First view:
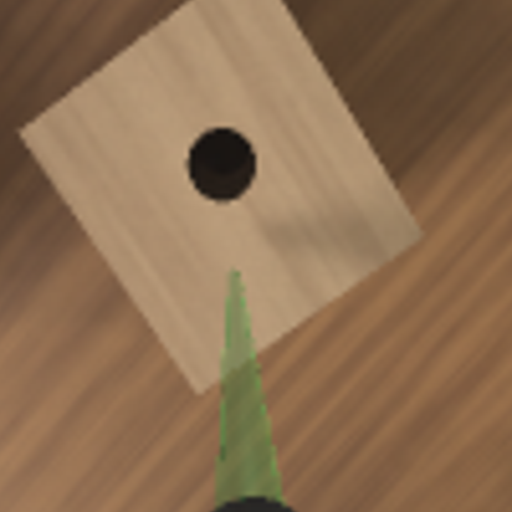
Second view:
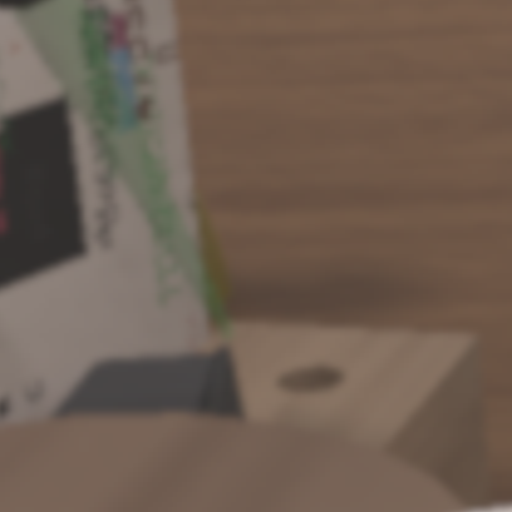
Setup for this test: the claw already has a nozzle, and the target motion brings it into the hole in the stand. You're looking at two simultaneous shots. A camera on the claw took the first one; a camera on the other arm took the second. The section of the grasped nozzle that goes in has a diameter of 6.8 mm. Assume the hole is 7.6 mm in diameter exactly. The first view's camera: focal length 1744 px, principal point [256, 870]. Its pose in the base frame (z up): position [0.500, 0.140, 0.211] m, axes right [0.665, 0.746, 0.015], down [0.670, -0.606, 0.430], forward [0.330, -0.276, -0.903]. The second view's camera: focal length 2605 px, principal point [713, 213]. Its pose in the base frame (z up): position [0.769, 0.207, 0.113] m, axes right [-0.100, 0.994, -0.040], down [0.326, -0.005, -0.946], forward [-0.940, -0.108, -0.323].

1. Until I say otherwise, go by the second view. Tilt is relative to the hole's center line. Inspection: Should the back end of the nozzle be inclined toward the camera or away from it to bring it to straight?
The back end should be inclined 14° away from the camera.
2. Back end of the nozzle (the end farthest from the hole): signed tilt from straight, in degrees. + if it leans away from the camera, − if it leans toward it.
-14°
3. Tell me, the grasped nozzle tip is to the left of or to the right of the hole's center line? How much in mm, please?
8.2 mm left
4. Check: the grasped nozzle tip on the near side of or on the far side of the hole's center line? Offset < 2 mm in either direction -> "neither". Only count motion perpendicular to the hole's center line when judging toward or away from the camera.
Near side
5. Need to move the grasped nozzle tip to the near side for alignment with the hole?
No
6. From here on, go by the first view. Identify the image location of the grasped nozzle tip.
[233, 273]
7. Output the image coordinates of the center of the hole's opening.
[222, 165]
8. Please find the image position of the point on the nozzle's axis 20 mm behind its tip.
[241, 378]
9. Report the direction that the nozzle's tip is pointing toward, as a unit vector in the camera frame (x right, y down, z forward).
[-0.04, -0.75, 0.66]
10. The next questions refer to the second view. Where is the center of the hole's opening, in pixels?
[311, 379]
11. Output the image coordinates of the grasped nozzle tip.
[229, 335]
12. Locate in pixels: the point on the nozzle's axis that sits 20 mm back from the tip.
[148, 189]
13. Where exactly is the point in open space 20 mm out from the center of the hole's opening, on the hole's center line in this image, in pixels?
[294, 206]
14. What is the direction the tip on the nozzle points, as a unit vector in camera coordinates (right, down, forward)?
[0.31, 0.76, 0.57]
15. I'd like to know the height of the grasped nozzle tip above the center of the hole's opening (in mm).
8.6
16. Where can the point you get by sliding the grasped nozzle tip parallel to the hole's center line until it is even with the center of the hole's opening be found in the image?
[237, 410]
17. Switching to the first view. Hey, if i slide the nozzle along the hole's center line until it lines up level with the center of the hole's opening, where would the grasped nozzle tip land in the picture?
[233, 264]
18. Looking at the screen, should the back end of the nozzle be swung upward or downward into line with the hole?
upward
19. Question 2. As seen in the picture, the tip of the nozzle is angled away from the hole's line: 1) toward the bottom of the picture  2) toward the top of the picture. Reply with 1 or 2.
2
